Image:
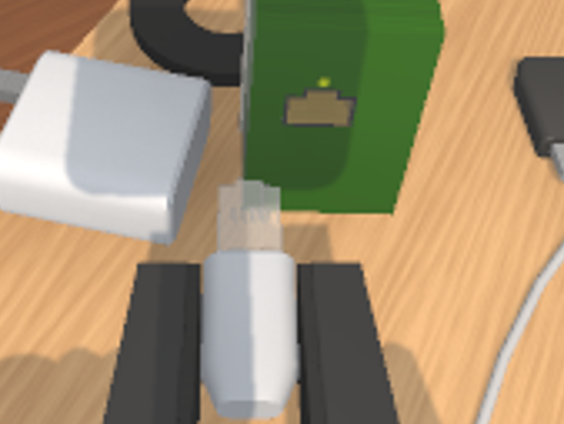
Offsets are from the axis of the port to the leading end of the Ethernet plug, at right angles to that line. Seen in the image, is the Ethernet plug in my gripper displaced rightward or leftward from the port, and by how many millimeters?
Leftward, 14.1 mm

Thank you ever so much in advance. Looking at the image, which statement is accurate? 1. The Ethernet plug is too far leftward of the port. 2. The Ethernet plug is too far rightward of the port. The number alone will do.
1

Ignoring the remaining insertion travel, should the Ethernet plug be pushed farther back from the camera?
No.

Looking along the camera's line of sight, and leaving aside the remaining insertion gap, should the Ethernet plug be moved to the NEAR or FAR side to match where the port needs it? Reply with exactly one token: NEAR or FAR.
NEAR

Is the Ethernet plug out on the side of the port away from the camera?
Yes

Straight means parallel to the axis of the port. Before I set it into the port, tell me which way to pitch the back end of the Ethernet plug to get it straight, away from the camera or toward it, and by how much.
Toward the camera by 2°

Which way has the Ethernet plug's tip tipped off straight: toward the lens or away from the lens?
Toward the lens, by 2°.

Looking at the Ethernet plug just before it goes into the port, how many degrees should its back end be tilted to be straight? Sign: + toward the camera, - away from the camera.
+2°
